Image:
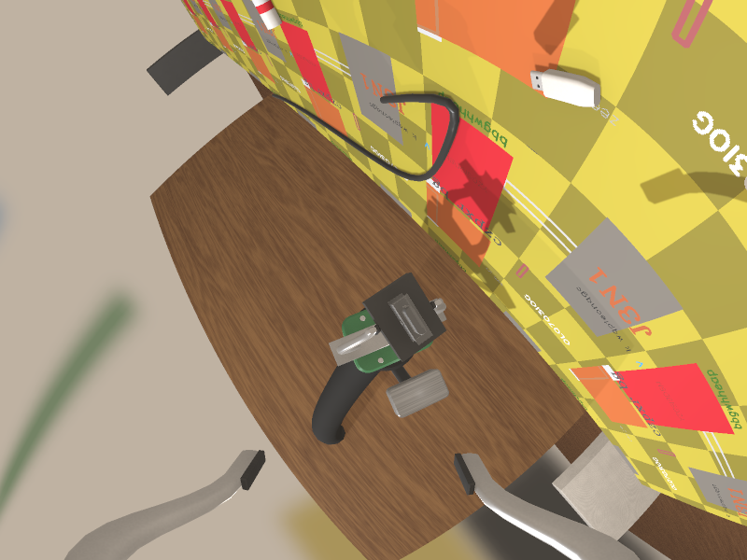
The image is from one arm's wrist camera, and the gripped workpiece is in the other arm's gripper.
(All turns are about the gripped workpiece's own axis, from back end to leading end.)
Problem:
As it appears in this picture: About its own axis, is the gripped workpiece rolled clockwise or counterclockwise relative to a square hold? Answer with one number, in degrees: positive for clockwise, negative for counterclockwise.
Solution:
-11.8
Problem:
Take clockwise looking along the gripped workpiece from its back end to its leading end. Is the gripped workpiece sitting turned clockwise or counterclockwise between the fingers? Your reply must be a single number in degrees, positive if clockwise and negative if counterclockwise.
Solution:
11.8
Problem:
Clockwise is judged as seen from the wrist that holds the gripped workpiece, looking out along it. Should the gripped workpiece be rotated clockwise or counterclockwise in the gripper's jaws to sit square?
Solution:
Counterclockwise
